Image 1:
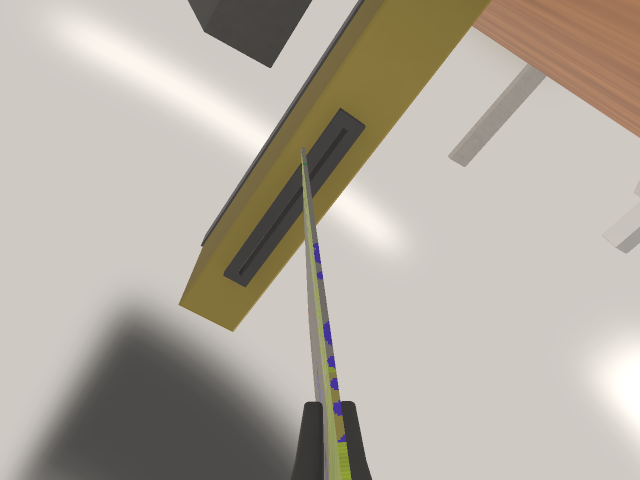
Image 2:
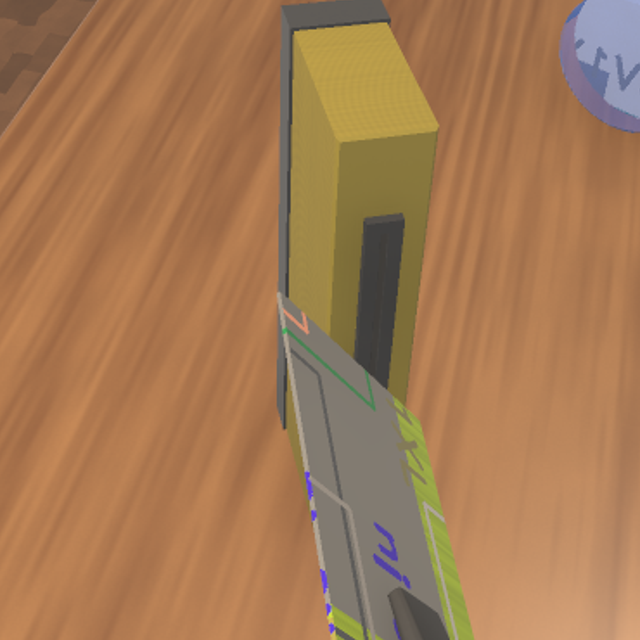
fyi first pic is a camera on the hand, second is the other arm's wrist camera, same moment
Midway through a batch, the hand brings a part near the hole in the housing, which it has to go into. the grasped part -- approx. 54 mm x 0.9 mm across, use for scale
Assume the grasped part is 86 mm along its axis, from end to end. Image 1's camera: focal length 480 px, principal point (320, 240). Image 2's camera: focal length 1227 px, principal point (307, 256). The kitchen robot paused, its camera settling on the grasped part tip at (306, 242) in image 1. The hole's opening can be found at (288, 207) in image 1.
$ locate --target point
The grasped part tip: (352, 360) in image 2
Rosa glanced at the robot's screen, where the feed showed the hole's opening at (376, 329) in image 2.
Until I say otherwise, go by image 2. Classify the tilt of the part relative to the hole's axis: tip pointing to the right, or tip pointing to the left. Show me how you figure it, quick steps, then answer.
Tip at (352, 360)
50 mm back along its center line: (396, 569)
If it were straight, that would be at (421, 563)
The difference has a component of 25.3 px to the left
At about 5.61 px/mm, that's 25.3 / 5.61 = 4.5 mm
Its rear end leans asin(4.5 / 50) = 5° that way, so its tip points to the right
=> Right
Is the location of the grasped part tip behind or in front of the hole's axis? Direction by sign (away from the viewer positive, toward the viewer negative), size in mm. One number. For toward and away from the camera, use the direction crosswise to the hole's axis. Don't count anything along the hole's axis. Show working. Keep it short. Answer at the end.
Image 2: tip at (352, 360), hole at (376, 329)
Image 1: tip at (306, 242), hole at (288, 207)
Let g be the gap along the axis, d the offset away from image 2's camera, and s the offset to the right in image 2
s ≈ -6.9 mm
In image 2 it looks 4.3 mm out along the axis: 0.75 g + 0.66 d + 0.01 s = 4.3
In image 1 it looks 8.4 mm out along the axis: 0.45 g - 0.88 d - 0.14 s = 8.4
Solving: g = 9.1 mm, d = -3.8 mm
=> -3.8
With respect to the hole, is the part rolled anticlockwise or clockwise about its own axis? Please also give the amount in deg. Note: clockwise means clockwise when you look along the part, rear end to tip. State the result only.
36° anticlockwise
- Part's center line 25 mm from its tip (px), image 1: (312, 301)
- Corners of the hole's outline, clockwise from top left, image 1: (341, 130), (345, 133), (243, 273), (239, 271)
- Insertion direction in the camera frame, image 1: [0.01, -0.50, 0.86]
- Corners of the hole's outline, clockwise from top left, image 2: (381, 238), (387, 237), (372, 408), (366, 409)
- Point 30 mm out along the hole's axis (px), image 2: (415, 436)
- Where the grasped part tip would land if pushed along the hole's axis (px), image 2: (342, 329)
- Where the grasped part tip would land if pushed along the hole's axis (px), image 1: (307, 226)
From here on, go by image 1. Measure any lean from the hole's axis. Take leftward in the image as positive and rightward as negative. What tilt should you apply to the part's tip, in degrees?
-5°
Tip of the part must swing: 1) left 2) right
2
